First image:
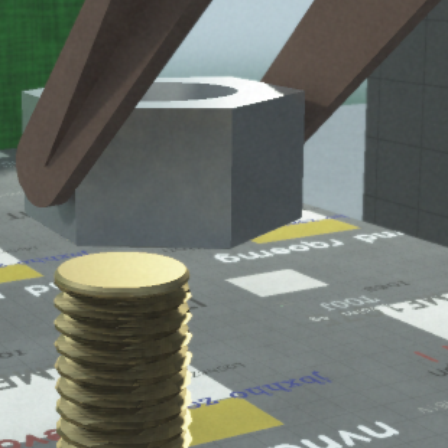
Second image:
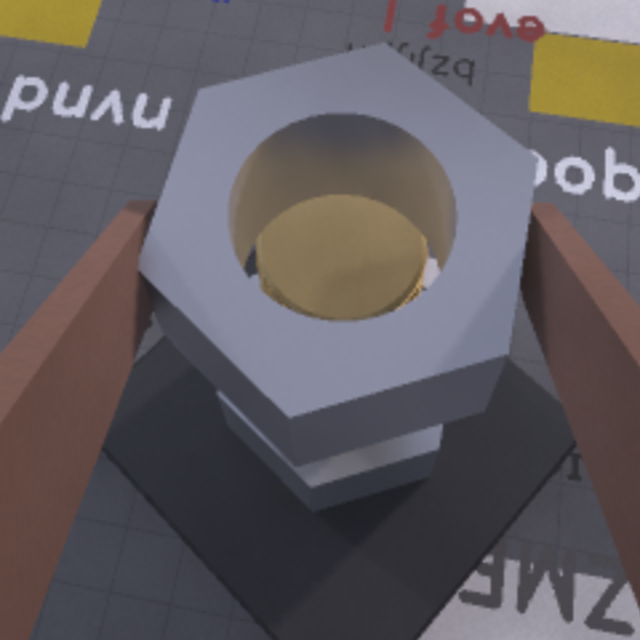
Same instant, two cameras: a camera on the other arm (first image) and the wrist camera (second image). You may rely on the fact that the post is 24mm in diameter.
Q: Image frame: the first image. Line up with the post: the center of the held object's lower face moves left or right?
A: Left

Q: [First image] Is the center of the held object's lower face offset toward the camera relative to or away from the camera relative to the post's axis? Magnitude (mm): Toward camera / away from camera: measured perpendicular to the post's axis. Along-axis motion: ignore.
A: Toward, 8 mm

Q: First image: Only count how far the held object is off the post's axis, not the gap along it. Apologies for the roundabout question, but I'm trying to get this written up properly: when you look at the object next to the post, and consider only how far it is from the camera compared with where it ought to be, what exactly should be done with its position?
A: Move it farther from the camera
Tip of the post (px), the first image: (121, 268)
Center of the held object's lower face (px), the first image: (160, 217)
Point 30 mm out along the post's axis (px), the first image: (119, 94)
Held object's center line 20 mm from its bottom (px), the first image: (160, 93)
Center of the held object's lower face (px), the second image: (341, 284)
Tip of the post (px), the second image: (341, 241)
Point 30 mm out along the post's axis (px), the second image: (342, 131)
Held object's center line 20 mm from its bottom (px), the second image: (341, 212)
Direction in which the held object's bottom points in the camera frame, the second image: [0.04, 0.54, 0.84]
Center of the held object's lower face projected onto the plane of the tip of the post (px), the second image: (341, 316)
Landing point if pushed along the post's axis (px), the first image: (161, 283)
